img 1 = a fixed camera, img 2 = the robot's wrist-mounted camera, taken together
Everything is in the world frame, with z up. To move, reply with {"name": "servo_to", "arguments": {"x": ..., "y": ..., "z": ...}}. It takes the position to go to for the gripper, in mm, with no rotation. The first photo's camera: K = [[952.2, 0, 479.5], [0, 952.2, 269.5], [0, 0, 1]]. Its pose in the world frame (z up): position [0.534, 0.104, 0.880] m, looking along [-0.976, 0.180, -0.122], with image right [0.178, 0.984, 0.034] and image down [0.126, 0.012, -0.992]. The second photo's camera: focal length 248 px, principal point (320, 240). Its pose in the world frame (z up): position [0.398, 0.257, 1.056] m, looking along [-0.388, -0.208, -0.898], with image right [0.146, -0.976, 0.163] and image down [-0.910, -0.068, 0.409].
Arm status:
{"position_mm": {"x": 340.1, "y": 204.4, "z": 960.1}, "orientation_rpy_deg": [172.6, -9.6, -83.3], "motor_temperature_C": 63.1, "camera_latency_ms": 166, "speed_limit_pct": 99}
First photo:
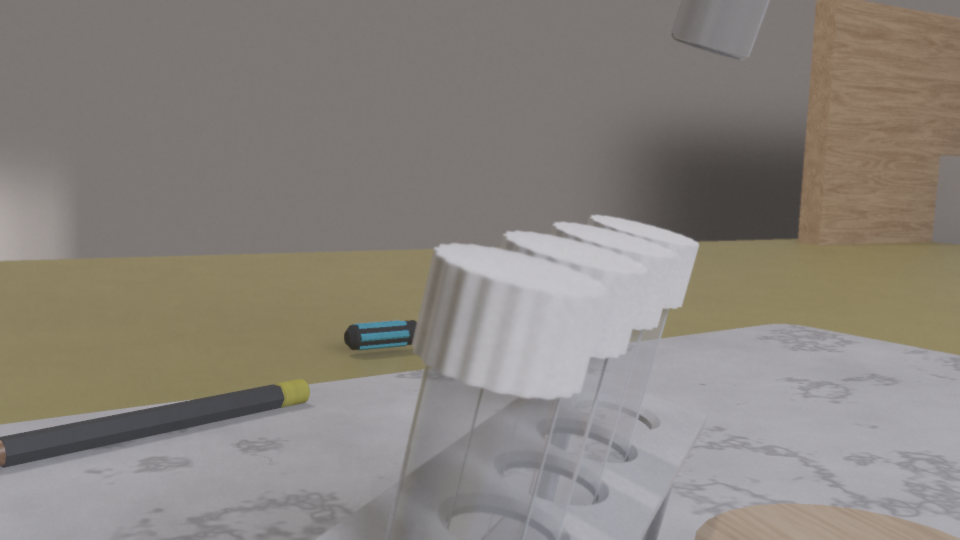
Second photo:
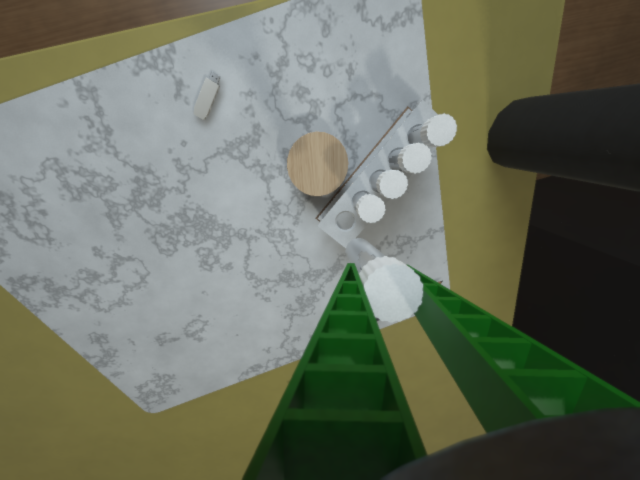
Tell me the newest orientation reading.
[172.6, -9.6, -83.3]
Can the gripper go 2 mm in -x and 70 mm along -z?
{"name": "servo_to", "arguments": {"x": 338.1, "y": 204.4, "z": 890.1}}
